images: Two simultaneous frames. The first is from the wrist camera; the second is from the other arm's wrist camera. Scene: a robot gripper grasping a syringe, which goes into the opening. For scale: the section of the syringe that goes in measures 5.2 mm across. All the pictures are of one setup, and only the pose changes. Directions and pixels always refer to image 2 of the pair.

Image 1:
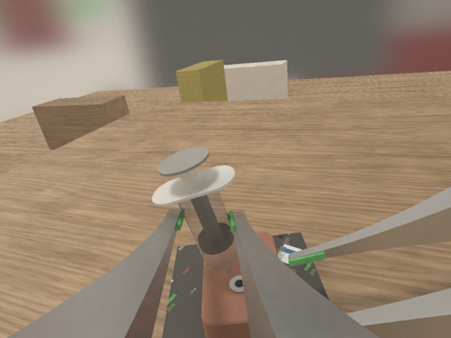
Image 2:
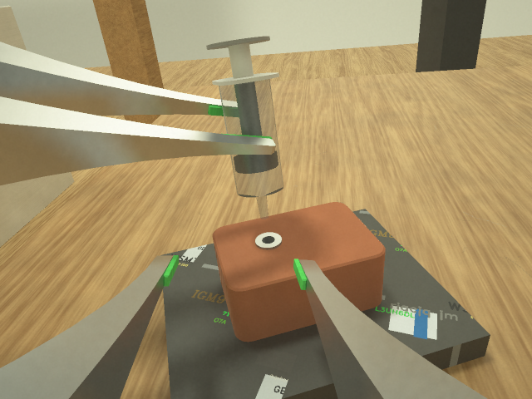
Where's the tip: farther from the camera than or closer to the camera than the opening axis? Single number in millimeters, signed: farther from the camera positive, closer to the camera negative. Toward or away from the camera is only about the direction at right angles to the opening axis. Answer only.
4.8
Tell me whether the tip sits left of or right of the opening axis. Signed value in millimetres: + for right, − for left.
-0.8
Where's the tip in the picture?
(264, 217)
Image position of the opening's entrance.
(268, 239)
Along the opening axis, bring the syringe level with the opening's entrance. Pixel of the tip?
(266, 234)
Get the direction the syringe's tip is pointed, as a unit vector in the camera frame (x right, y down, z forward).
[0.14, 0.94, 0.33]
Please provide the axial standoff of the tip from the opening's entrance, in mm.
10.3

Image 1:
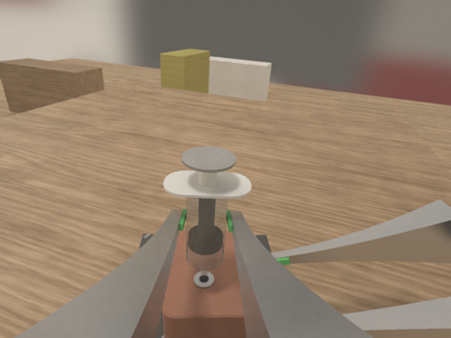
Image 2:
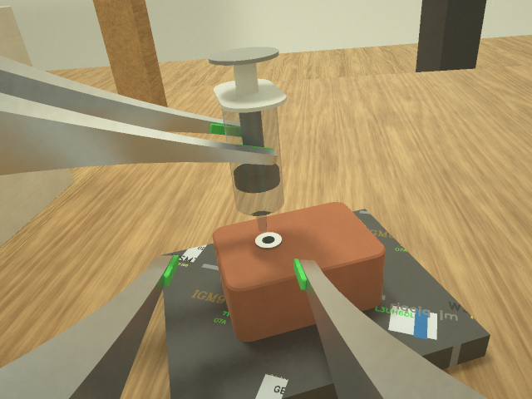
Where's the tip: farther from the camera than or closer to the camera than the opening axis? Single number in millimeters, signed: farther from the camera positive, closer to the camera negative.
-0.4
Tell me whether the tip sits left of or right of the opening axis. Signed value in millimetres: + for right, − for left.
-2.2
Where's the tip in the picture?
(262, 229)
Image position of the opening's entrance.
(268, 239)
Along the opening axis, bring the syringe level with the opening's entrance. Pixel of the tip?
(264, 240)
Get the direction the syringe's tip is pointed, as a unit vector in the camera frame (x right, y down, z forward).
[0.09, 0.87, 0.49]
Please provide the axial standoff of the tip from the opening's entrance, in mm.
6.9

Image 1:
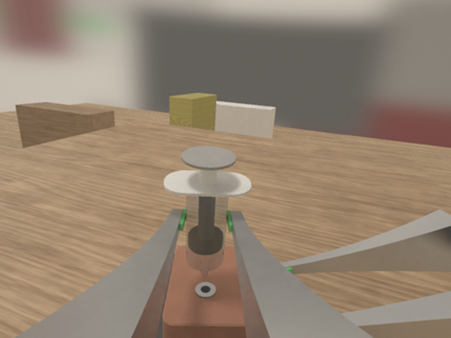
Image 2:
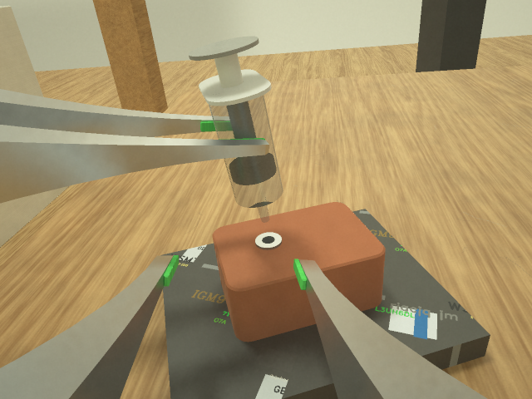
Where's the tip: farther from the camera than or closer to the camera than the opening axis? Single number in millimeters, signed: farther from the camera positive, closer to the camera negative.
1.3
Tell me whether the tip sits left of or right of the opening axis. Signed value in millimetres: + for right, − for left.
-0.5
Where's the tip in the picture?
(265, 220)
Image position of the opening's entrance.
(268, 239)
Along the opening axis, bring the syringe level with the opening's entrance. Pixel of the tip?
(267, 238)
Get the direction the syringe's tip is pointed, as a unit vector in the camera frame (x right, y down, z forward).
[0.20, 0.84, 0.50]
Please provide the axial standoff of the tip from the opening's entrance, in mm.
11.0
